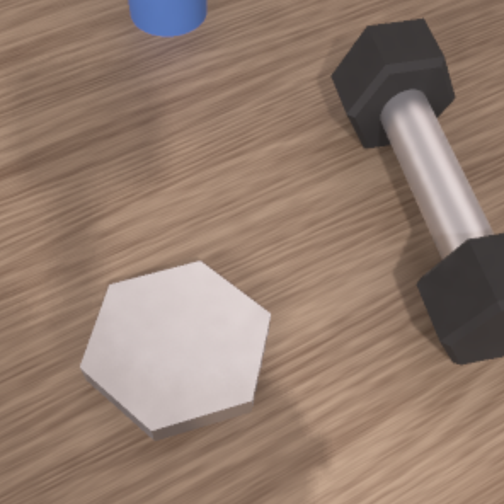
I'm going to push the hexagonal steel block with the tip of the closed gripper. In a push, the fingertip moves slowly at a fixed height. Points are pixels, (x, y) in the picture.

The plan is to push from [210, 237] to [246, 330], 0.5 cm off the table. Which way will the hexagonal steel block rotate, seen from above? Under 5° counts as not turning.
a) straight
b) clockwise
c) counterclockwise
b
